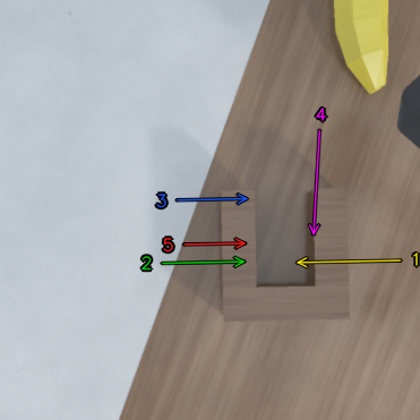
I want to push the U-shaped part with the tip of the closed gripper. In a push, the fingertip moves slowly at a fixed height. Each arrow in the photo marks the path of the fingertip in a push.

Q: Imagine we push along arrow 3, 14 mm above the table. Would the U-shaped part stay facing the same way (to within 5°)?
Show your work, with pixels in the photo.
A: The push goes from (176, 200) to (246, 198).
In the photo, it goes mostly right.
The center of mass is at (283, 263).
The push's line passes above the center of mass.
Pushing right, above the center of mass, turns it clockwise.
Answer: No
